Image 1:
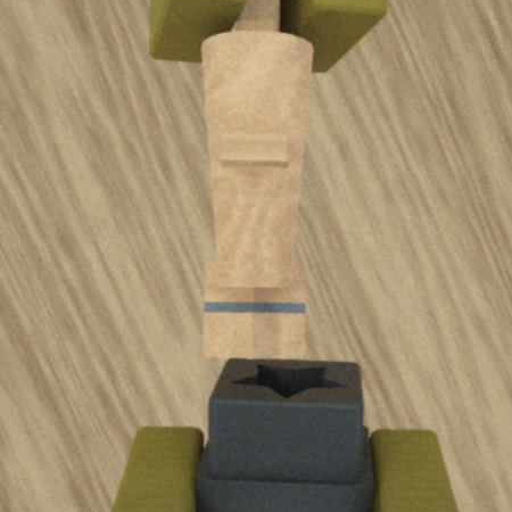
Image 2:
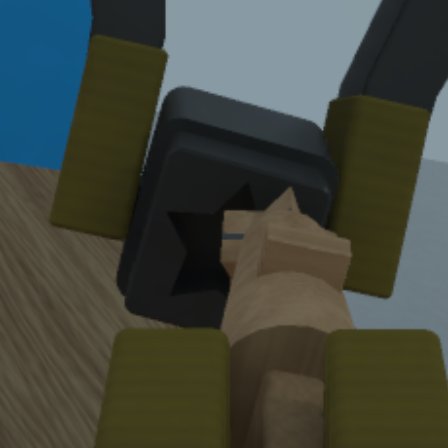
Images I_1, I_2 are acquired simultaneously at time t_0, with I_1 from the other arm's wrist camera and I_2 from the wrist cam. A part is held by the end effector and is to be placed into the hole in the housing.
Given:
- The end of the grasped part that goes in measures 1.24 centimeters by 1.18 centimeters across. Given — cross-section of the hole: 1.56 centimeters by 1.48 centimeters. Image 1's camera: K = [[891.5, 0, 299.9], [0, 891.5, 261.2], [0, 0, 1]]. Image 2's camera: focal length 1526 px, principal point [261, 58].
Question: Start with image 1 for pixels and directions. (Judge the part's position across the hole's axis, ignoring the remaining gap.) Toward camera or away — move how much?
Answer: 3.6 mm away from the camera.

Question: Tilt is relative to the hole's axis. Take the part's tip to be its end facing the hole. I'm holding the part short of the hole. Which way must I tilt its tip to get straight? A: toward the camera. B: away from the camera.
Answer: B

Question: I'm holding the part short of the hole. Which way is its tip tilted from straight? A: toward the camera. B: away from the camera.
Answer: A

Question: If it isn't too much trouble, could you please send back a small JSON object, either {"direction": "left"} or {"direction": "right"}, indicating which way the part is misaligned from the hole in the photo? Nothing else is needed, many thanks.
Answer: {"direction": "left"}
